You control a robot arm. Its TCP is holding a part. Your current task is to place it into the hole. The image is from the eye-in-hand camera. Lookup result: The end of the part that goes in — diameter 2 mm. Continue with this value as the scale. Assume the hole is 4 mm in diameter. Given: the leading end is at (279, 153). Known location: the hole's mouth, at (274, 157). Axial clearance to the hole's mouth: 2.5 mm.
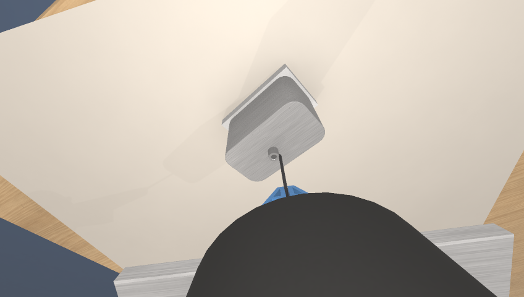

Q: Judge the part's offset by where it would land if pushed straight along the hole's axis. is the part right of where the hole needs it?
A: yes
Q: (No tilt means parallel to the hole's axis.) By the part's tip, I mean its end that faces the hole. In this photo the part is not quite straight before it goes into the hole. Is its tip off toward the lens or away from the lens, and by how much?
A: Away from the lens, 6°
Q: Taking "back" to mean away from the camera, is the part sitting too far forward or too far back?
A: too far forward
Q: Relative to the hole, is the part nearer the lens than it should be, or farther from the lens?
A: Nearer
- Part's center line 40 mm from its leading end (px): (286, 193)
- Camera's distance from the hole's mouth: 16.2 cm
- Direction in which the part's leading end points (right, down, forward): [-0.03, -0.52, 0.86]
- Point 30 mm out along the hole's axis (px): (278, 188)
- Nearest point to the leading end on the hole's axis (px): (274, 159)
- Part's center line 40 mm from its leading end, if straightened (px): (287, 198)
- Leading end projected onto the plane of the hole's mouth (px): (279, 151)
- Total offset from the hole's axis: 6 mm
